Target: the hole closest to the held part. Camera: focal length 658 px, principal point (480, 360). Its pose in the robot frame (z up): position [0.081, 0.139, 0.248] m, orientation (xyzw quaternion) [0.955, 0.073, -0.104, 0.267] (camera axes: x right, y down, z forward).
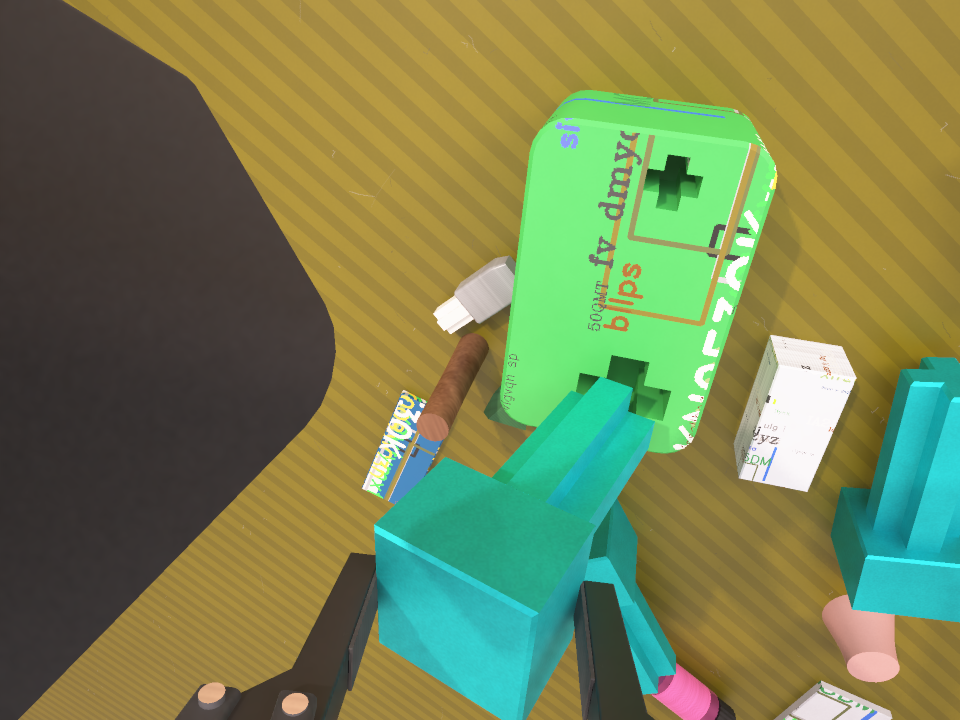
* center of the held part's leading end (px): (610, 417)
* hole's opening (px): (621, 396)
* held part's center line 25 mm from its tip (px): (580, 456)
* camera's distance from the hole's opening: 23.2 cm
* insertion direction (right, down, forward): [0.24, -0.49, 0.84]
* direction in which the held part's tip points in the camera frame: [0.52, -0.43, 0.74]
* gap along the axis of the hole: 8.6 mm
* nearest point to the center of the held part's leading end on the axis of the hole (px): (619, 410)
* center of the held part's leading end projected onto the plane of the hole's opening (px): (612, 403)

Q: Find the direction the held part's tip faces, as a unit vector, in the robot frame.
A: [0.31, 0.02, -0.95]

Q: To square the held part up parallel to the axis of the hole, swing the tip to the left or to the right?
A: left

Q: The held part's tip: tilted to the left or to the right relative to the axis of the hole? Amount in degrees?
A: right, 17.8°

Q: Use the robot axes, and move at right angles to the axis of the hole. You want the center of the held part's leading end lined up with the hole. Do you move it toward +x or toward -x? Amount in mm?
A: +x, 2.5 mm

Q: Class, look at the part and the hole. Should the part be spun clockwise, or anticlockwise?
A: clockwise

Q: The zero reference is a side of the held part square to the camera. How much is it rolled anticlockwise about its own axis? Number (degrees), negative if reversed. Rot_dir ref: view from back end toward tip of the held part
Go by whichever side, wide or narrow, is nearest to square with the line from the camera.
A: 20.7

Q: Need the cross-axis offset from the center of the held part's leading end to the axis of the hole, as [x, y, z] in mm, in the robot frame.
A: [2.5, 3.2, 0.0]

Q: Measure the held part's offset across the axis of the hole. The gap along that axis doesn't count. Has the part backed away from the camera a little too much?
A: Yes

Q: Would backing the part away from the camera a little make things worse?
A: Yes

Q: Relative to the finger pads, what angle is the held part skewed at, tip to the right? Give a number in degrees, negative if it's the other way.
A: 26.5
